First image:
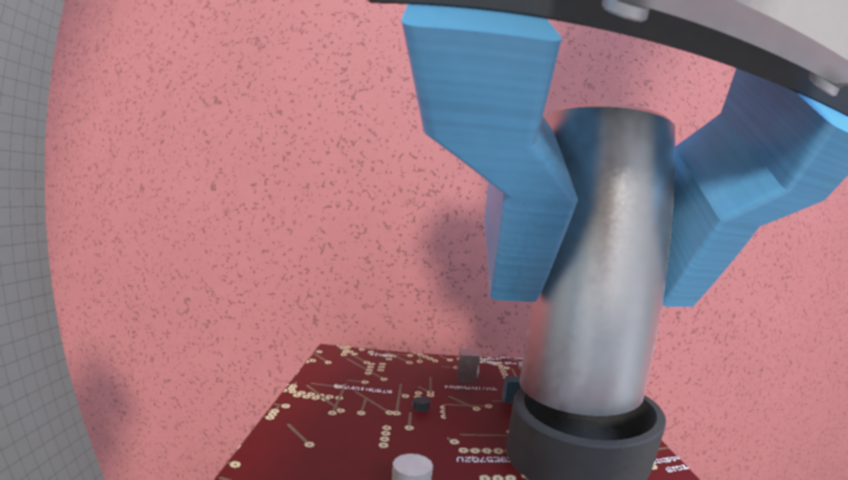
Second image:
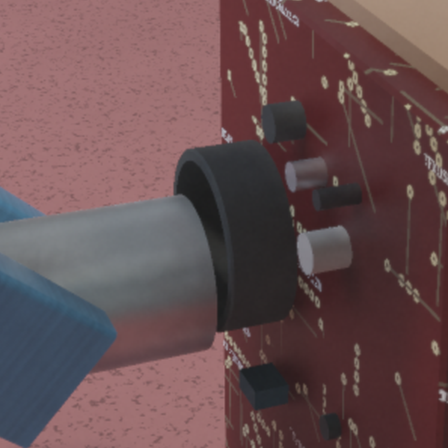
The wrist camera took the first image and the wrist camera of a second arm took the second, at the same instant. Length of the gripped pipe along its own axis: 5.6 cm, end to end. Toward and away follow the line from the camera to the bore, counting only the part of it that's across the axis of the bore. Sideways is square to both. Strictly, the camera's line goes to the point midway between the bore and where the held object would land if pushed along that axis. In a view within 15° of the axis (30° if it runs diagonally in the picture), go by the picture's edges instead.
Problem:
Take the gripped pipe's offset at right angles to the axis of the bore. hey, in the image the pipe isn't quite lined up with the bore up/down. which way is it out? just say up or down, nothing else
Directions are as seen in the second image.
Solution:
down
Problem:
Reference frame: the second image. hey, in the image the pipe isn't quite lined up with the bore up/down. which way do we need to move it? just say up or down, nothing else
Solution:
up
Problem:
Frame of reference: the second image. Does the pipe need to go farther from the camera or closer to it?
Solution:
Closer to the camera, by 2.4 mm.
